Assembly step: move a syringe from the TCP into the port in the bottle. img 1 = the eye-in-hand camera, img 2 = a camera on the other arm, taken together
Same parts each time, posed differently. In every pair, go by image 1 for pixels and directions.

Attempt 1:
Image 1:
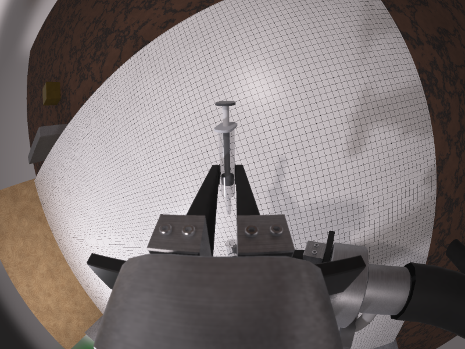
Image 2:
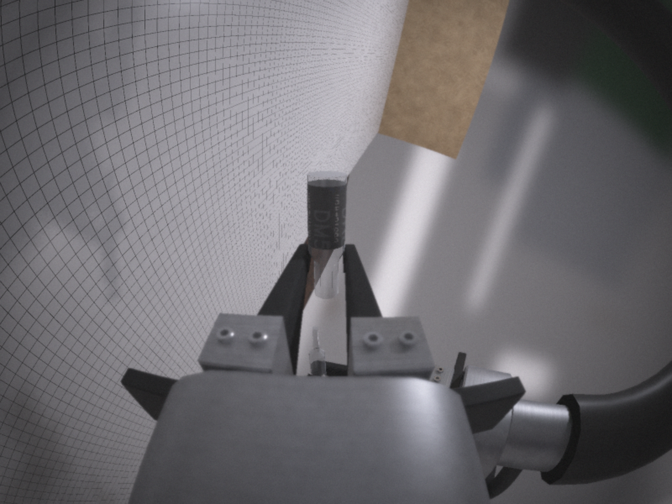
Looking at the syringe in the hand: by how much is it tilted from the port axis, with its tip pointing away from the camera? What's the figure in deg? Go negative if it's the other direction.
5
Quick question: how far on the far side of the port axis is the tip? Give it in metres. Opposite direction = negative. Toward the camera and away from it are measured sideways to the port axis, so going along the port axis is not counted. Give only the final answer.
0.008
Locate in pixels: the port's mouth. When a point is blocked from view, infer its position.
(232, 243)
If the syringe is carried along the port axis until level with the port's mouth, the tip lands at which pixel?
(232, 237)

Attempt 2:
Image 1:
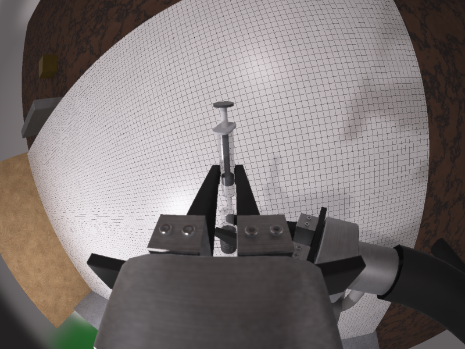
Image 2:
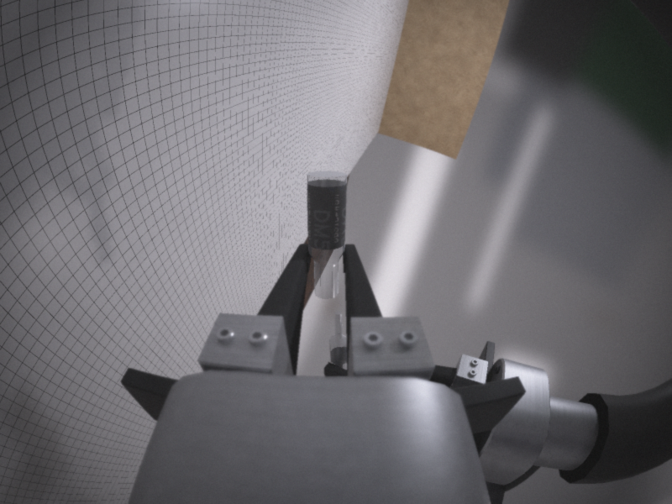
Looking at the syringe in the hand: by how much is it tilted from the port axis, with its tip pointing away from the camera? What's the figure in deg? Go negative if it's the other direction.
2
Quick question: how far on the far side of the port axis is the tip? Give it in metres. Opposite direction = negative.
-0.009
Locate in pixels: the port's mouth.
(226, 210)
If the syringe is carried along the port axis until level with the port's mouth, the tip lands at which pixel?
(230, 217)
